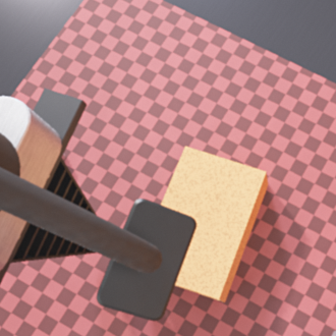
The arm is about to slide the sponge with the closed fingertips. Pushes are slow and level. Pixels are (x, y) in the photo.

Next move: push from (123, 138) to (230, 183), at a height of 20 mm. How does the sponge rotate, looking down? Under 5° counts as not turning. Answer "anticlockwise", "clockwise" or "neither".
clockwise
